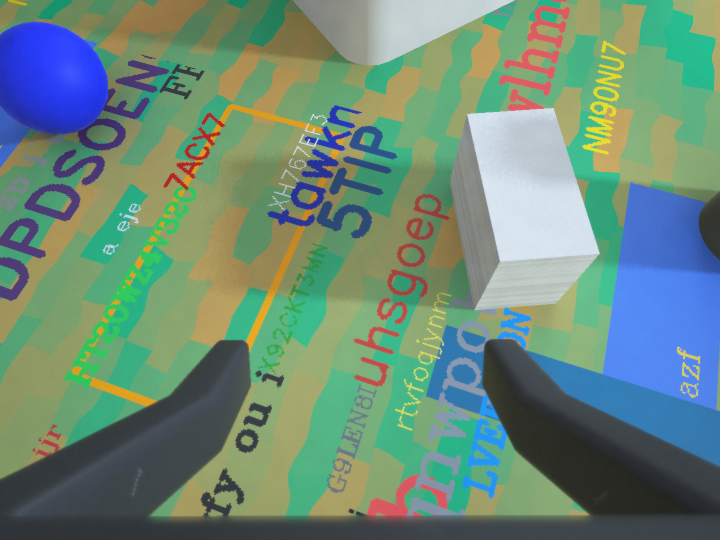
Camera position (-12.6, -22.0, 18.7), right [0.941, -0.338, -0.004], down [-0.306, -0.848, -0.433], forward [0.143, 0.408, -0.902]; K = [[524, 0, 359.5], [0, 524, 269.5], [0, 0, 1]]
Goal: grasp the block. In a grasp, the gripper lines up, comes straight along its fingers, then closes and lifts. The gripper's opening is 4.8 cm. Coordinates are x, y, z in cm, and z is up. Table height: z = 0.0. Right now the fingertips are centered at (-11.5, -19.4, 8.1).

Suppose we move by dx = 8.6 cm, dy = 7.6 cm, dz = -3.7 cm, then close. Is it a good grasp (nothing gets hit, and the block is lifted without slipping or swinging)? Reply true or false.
false

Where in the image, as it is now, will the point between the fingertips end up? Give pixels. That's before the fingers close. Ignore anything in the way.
(521, 113)

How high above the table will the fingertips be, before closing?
4.5 cm

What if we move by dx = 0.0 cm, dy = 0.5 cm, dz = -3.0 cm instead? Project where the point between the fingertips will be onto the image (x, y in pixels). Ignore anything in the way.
(358, 378)

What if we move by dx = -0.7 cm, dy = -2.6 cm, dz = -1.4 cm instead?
(376, 512)

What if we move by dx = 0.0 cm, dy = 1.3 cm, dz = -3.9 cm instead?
(349, 360)

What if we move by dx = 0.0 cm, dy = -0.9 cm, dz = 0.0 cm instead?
(382, 408)
